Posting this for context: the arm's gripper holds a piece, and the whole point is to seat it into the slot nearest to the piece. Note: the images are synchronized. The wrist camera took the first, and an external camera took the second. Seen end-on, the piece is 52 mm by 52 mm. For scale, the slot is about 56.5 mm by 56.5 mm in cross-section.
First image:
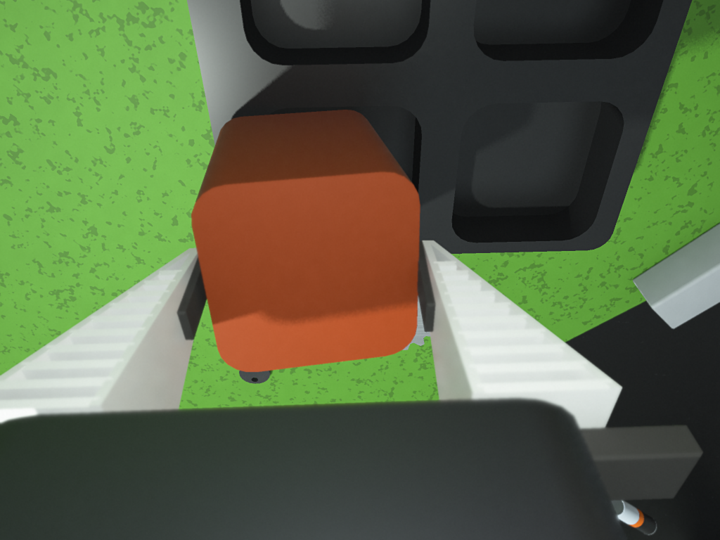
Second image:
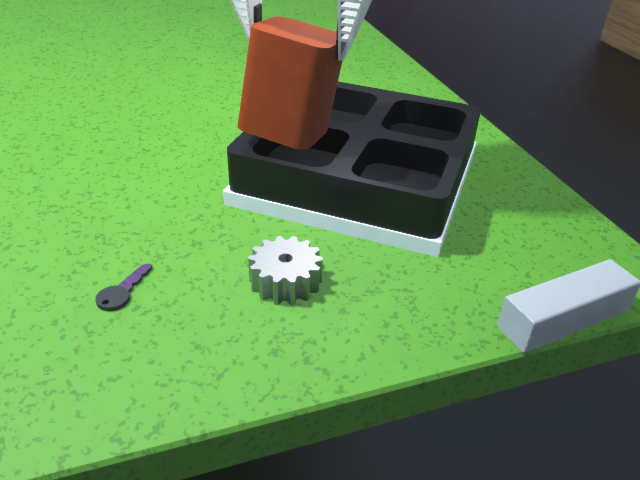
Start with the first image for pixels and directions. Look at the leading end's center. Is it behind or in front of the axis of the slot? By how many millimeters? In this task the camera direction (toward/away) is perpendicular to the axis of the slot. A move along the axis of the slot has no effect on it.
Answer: 0.0 mm
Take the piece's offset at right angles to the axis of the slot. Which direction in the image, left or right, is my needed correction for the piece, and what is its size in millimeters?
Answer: Right, 14.6 mm
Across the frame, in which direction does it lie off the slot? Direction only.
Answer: left
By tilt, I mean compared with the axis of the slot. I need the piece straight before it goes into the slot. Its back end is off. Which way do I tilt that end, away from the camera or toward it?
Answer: Away from the camera.
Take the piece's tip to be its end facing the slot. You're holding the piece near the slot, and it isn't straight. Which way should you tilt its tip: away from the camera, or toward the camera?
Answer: toward
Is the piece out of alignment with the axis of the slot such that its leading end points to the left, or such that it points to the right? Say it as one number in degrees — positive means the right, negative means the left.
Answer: -6.1
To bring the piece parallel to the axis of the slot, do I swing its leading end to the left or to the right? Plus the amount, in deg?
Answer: right, 6.1 deg
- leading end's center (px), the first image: (301, 187)
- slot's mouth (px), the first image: (342, 182)
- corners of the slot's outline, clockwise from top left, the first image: (254, 108), (423, 105), (415, 244), (273, 247)
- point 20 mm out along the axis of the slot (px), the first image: (342, 210)
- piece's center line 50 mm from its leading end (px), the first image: (310, 250)
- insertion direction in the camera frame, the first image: [-0.03, -0.61, 0.79]
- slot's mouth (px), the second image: (301, 142)
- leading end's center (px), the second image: (283, 128)
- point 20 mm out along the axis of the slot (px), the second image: (302, 115)
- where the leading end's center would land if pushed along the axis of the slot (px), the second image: (283, 137)
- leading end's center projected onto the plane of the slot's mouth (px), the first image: (302, 179)
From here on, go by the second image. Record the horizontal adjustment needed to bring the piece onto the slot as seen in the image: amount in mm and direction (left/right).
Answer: 12.8 mm right
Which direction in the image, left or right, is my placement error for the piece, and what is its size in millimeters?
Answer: Left, 12.8 mm
